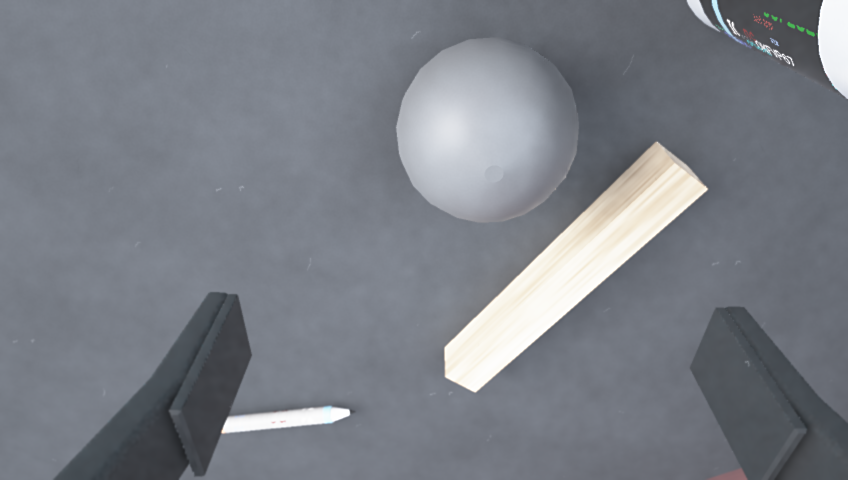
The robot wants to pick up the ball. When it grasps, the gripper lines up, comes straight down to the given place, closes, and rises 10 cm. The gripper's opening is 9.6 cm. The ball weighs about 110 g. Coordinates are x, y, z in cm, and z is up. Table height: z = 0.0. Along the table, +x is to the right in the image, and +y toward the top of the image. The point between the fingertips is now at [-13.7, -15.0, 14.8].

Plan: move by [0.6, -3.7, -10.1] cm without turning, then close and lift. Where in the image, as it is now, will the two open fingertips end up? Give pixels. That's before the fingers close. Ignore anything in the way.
[352, 221] and [588, 228]

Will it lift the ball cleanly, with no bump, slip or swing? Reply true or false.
false

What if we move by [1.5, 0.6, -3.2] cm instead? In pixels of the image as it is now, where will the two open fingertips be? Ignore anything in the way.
[337, 221] and [715, 232]

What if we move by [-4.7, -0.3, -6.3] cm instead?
[160, 191] and [464, 199]

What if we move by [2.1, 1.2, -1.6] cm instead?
[351, 238] and [782, 250]

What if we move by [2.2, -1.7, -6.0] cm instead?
[379, 236] and [678, 245]
